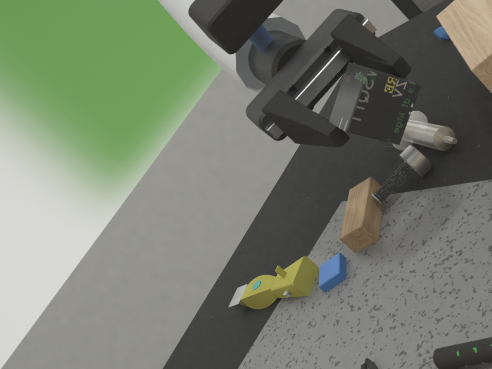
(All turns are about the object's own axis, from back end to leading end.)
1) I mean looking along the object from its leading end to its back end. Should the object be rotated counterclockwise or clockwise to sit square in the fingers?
Clockwise

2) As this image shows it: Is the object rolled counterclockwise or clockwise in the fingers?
Counterclockwise

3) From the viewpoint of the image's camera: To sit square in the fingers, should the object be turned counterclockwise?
No
